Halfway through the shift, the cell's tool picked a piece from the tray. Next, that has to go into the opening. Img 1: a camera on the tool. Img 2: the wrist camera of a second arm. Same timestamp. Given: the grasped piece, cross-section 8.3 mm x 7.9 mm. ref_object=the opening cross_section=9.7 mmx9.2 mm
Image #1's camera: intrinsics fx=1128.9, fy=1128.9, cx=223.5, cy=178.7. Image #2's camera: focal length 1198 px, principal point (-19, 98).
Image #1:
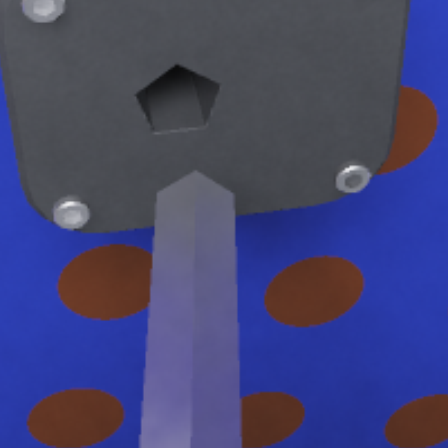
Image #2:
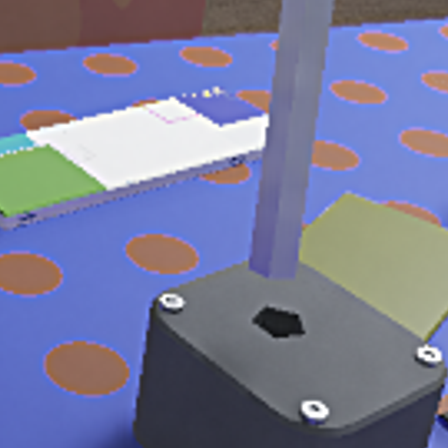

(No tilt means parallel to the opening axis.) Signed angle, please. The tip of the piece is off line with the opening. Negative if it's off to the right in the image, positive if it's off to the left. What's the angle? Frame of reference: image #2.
-3°

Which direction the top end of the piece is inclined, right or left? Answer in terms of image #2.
It is inclined to the left.

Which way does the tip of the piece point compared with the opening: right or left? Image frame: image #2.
Right

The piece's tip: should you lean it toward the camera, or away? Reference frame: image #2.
away

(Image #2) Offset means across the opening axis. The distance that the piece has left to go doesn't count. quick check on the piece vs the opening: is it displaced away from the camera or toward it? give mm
toward the camera, 3.4 mm

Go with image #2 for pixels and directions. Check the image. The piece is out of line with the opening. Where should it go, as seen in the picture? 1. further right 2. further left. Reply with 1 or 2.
1

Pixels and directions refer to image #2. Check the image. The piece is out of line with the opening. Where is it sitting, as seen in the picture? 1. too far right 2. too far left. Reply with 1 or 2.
2
